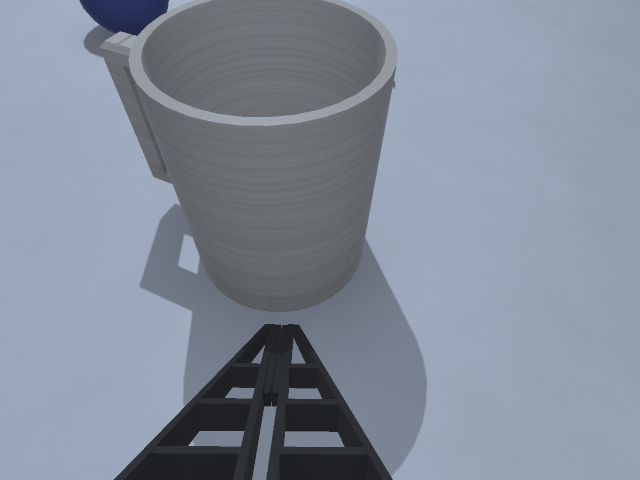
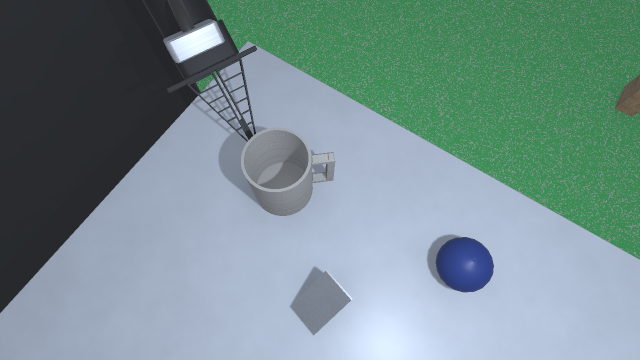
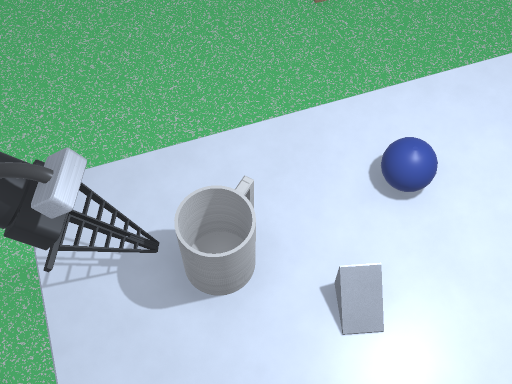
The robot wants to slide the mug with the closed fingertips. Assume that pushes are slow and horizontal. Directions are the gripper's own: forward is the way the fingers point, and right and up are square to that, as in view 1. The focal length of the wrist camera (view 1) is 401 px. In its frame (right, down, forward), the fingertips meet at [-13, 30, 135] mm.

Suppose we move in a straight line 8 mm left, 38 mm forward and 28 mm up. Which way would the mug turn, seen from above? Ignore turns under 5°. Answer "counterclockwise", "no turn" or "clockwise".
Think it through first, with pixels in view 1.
The push goes from [282, 330] to [269, 222].
In view 1, it goes mostly up.
The center of mass is at [264, 173]. Projected to the push's height, it's at [266, 185].
The push's line passes through the center of mass.
Pushing up, through the center of mass, slides it with almost no turn.
Answer: no turn

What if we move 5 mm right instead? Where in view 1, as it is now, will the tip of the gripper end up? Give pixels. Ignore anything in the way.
[297, 330]

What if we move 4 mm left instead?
[269, 330]

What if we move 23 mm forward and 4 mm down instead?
[286, 309]

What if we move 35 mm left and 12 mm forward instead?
[186, 312]
